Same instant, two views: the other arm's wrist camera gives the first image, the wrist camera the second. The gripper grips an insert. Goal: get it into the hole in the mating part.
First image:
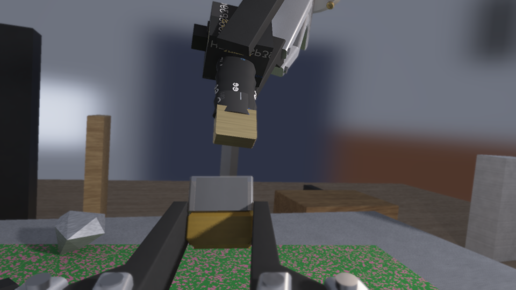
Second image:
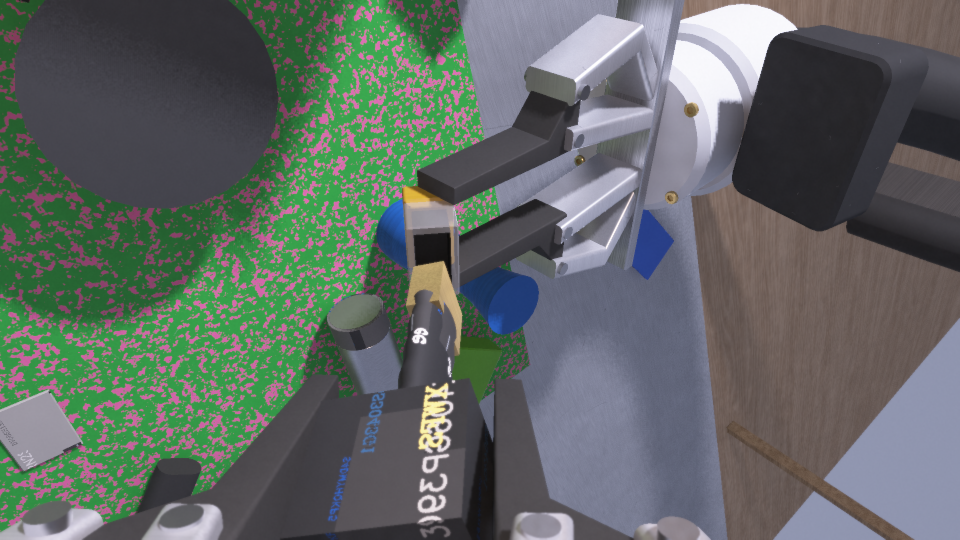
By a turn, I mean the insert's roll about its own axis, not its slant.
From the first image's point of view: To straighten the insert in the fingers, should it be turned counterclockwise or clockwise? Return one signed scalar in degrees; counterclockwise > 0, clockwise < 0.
14

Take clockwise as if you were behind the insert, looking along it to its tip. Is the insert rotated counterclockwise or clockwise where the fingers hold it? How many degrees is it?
counterclockwise, 14°

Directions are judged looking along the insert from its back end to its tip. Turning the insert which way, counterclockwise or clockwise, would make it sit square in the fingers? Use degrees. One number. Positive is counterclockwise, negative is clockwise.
-14

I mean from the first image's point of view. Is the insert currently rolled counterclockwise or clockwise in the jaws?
clockwise
